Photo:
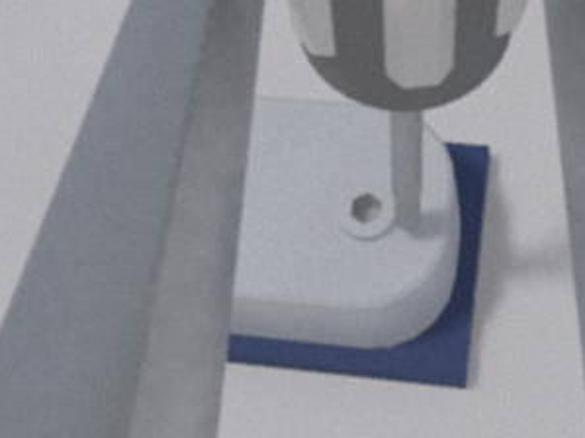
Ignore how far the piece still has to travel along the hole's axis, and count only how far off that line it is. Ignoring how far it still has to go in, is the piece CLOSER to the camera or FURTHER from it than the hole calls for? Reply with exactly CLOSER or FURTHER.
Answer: CLOSER
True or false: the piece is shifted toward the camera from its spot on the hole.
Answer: True
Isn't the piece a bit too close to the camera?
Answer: Yes
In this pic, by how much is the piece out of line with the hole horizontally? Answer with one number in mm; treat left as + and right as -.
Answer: -4.7 mm
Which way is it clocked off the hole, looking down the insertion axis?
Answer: Counterclockwise
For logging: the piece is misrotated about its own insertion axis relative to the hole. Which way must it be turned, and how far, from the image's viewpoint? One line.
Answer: clockwise 7.7 degrees
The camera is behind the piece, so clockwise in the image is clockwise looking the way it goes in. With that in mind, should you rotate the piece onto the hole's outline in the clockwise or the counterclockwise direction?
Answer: Rotate it in the clockwise direction.
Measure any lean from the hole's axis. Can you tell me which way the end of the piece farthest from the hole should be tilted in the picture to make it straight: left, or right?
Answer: Left
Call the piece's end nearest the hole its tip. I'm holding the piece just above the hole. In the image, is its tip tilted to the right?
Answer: No
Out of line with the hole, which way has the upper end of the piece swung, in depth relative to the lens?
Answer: Toward the lens
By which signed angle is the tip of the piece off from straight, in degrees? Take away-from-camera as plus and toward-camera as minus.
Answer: +1.9°
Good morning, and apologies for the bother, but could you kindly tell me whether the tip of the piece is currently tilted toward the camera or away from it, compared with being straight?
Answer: Away
